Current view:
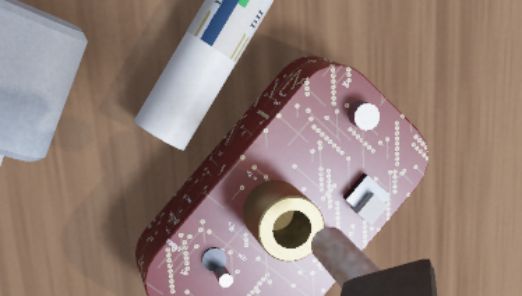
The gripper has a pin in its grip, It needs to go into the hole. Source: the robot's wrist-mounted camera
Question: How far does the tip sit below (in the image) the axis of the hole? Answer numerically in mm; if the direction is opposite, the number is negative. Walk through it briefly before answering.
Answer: Tip at (328, 244), hole at (292, 229)
Gap along the axis ≈ 18.9 mm
Pushed straight in, it lands at (303, 220)
Its miss has a component of 7.9 px toward the top of the picture
Scale that way ≈ 4.07 px/mm
Offset = 7.9 / 4.07 = 1.9 mm
So: -1.9
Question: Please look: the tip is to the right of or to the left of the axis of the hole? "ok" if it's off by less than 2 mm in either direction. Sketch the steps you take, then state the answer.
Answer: Tip at (328, 244), hole at (292, 229)
Gap along the axis ≈ 18.9 mm
Pushed straight in, it lands at (303, 220)
Its miss has a component of 11.9 px to the right
Scale that way ≈ 4.16 px/mm
Offset = 11.9 / 4.16 = 2.9 mm
So: Right
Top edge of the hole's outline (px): (291, 210)
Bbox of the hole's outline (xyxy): [272, 210, 311, 248]
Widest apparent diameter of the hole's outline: 40 px
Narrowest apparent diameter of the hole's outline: 37 px
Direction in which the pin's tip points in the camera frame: [-0.39, -0.34, 0.86]
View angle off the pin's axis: 25°
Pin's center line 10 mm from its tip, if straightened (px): (344, 258)
